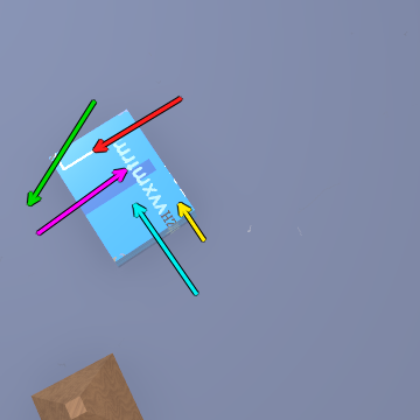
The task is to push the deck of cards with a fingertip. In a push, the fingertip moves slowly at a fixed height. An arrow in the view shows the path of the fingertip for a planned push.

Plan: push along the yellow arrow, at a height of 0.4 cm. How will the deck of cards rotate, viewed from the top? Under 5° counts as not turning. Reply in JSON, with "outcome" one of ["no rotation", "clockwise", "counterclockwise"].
{"outcome": "counterclockwise"}
